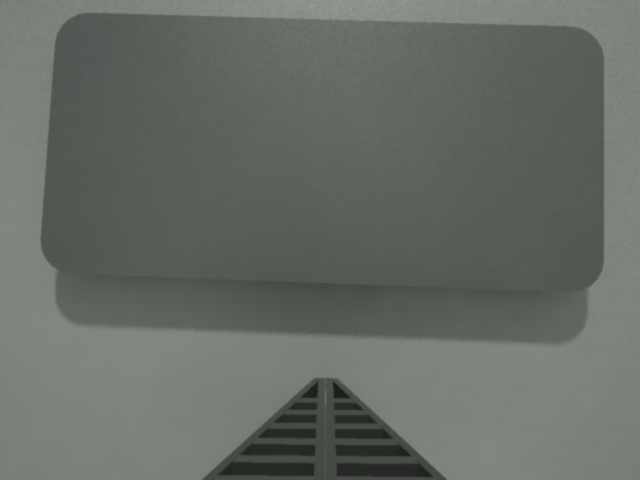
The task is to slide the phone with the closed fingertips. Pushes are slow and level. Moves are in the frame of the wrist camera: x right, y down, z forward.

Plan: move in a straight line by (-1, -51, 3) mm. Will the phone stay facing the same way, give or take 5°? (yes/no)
yes
